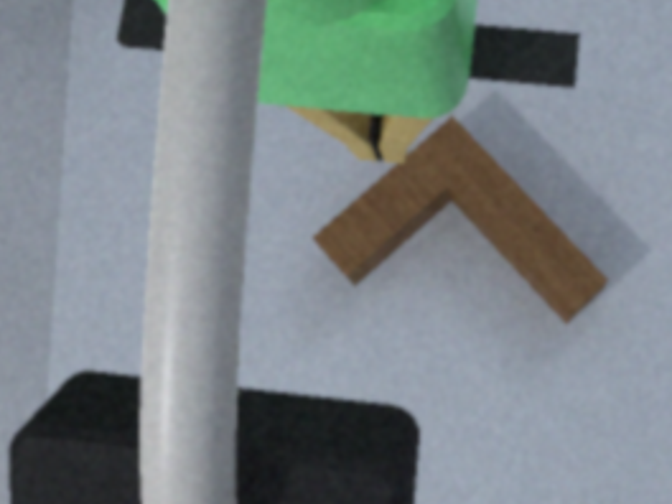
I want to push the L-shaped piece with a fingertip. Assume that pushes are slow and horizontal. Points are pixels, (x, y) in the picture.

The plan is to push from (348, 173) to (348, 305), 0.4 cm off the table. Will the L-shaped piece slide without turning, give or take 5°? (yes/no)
no
